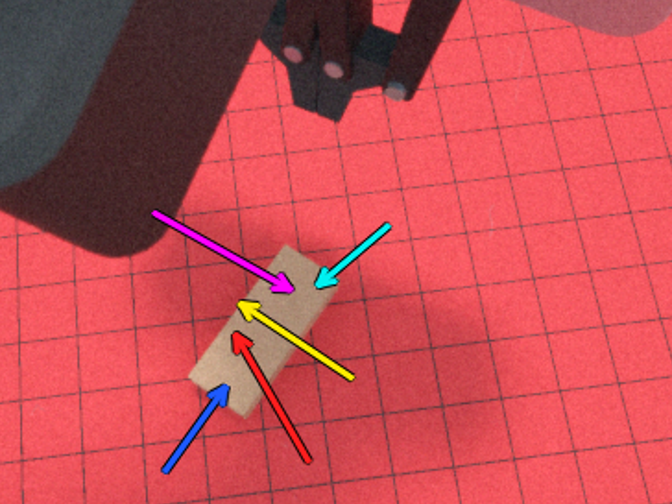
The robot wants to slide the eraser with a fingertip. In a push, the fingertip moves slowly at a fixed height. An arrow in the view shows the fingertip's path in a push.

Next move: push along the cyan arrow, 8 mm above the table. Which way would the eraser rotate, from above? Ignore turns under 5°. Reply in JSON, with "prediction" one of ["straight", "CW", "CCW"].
{"prediction": "straight"}
